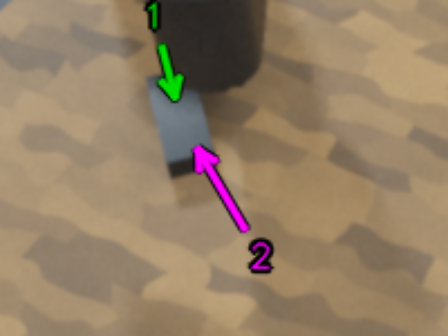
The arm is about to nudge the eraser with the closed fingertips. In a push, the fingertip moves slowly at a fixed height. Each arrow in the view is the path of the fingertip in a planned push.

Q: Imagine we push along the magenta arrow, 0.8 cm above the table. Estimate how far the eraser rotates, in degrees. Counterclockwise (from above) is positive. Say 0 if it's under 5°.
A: 0
